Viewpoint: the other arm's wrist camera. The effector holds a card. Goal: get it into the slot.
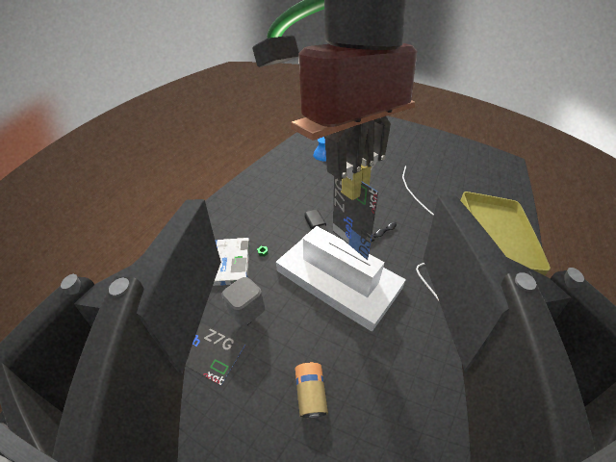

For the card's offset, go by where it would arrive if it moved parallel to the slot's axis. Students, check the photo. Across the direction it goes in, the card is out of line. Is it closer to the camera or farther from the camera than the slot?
Closer
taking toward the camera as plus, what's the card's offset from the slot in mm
+2.7 mm
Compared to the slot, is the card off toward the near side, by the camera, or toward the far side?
Toward the near side, 2.7 mm.
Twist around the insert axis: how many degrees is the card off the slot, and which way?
14°, clockwise
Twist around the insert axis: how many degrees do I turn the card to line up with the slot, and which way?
14°, counterclockwise
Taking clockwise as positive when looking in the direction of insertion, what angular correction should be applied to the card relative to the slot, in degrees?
-14°
